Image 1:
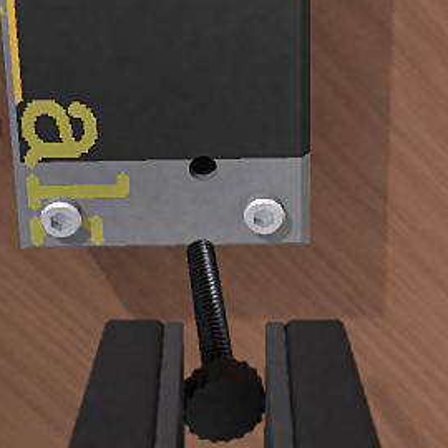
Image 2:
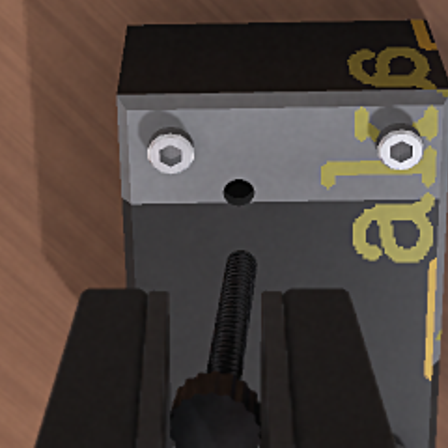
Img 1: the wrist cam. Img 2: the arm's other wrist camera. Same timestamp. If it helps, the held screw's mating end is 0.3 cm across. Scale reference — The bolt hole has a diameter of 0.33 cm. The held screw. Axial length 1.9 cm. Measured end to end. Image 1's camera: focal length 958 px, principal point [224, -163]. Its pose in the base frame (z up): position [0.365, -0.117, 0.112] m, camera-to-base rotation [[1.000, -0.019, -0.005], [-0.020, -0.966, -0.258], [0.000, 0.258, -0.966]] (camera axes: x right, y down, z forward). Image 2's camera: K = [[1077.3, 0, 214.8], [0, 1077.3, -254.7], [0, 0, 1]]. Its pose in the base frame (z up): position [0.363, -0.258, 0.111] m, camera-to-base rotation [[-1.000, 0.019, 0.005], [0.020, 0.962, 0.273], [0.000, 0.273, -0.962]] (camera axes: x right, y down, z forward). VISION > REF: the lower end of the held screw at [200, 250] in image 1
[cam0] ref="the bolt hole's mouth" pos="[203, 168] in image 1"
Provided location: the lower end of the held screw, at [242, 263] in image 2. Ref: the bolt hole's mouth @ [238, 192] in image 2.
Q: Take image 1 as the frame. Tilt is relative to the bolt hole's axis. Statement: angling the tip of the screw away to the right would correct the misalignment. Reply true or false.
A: true

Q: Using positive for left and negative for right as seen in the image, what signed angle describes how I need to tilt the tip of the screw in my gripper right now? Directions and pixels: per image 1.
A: -8°

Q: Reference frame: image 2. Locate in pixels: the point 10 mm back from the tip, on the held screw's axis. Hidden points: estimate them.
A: [229, 342]

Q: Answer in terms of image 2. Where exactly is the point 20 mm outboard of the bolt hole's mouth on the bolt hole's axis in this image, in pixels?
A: [243, 347]

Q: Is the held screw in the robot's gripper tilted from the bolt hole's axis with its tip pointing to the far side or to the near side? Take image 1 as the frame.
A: near side

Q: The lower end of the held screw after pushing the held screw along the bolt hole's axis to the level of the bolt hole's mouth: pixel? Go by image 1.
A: [202, 181]

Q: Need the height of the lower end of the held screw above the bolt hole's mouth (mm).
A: 12 mm

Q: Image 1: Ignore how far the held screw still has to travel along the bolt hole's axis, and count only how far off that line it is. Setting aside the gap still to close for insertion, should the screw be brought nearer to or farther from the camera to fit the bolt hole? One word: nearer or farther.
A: nearer

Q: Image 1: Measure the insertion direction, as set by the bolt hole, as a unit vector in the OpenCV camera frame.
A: [0.00, -0.26, 0.97]

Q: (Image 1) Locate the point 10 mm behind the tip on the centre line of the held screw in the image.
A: [212, 326]

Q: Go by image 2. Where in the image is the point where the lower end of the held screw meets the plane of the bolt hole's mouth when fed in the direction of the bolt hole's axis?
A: [239, 179]

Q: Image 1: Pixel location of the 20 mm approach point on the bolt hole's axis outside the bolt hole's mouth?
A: [198, 292]
